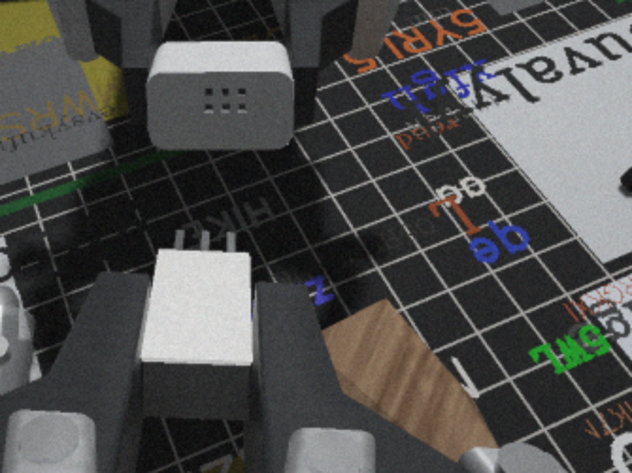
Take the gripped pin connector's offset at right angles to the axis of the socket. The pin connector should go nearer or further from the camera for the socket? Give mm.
Further, 1.8 mm.

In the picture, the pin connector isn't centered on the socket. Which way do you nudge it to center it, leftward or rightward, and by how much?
Rightward, 2.1 mm

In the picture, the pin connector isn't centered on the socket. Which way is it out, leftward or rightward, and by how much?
Leftward, 2.1 mm
